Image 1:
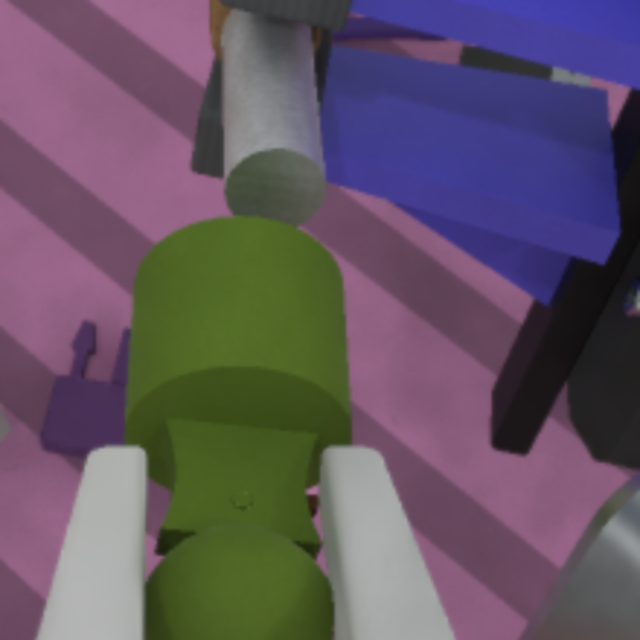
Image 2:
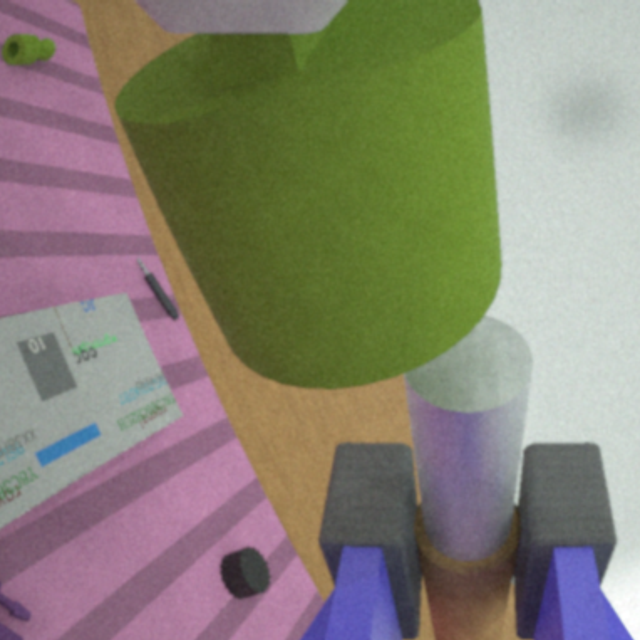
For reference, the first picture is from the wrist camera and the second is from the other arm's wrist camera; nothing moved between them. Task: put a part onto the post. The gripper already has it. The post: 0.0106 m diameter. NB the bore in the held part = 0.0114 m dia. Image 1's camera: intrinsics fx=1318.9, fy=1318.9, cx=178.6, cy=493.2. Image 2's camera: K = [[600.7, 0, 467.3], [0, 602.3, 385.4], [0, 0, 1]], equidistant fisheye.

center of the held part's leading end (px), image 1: [238, 291]
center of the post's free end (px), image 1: [275, 191]
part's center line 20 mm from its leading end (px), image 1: [237, 443]
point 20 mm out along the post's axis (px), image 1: [282, 322]
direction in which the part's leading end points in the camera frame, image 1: [0.03, -0.82, 0.57]
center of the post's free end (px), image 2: [467, 359]
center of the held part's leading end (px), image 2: [357, 278]
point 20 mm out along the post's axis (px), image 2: [467, 134]
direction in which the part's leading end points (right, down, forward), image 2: [0.09, 0.62, 0.78]
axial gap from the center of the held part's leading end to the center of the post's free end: 6.6 mm
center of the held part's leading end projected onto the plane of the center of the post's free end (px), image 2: [367, 337]
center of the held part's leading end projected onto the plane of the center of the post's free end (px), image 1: [237, 251]
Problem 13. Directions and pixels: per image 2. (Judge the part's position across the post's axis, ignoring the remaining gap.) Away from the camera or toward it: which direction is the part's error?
Away from the camera.
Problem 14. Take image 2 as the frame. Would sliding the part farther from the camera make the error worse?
Yes
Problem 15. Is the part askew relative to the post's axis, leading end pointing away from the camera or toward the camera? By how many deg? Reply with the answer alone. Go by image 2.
toward, 1°
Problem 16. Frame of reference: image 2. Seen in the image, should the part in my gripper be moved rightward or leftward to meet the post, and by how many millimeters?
Rightward, 8.1 mm
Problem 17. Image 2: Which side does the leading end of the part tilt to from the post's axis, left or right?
right
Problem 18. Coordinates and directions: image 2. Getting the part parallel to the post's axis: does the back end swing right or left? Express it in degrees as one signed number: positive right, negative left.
+5
